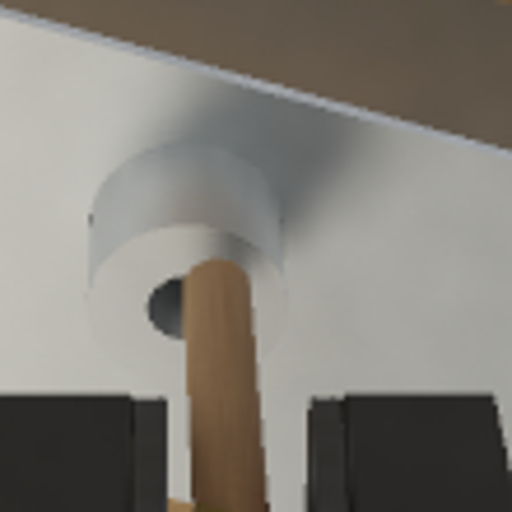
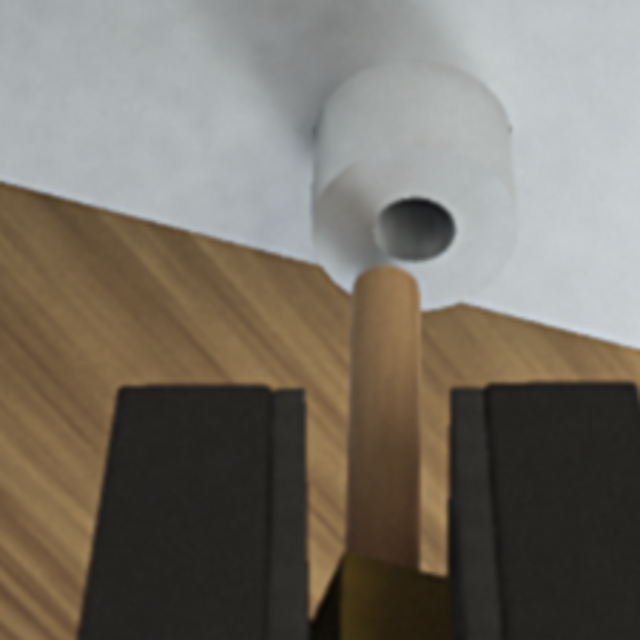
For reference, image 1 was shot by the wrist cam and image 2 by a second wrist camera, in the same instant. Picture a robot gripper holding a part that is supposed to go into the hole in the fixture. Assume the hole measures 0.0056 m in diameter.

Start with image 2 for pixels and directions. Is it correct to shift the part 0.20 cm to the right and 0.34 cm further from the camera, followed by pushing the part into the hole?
No. That move goes the wrong way. Move the part 0.20 cm to the right and 0.34 cm nearer to the camera. Then push it straight in.
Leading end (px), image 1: [216, 287]
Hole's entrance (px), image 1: [187, 308]
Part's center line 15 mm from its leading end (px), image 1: [225, 423]
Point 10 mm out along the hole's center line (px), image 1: [189, 399]
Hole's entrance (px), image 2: [414, 230]
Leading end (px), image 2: [385, 291]
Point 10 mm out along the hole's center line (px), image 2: [417, 325]
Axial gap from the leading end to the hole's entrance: 0.23 cm
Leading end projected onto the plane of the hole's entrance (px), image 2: [385, 270]
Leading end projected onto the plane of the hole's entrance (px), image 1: [215, 267]

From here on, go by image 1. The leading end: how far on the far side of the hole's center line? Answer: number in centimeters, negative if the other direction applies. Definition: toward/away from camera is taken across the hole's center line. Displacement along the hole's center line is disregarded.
-0.34

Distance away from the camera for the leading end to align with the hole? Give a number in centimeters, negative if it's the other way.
0.34
